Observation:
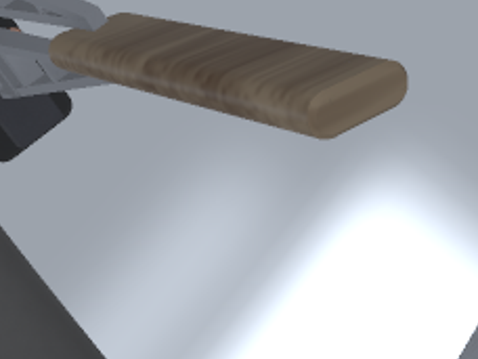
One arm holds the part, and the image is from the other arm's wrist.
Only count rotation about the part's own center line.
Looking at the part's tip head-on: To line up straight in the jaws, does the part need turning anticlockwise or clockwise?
anticlockwise

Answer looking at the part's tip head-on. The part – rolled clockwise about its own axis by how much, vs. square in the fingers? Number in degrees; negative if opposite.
16

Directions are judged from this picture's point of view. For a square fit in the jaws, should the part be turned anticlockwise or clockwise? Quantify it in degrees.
16 degrees anticlockwise

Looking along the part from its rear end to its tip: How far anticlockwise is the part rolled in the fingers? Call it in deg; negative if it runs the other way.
16
